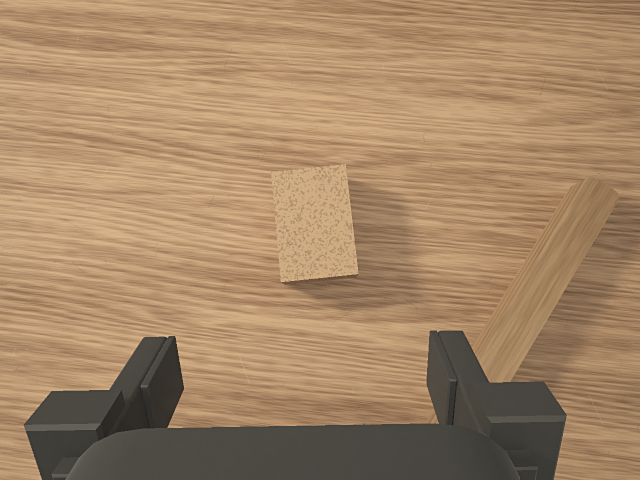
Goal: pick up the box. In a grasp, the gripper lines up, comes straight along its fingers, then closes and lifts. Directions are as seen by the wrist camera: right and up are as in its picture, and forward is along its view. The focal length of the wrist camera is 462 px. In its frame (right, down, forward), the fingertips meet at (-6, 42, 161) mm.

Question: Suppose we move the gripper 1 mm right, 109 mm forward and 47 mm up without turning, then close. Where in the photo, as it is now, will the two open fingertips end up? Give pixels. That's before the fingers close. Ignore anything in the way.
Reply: (238, 232) and (385, 228)

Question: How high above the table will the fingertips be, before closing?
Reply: 18 mm

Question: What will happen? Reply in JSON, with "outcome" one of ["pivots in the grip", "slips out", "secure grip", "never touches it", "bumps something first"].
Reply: {"outcome": "secure grip"}
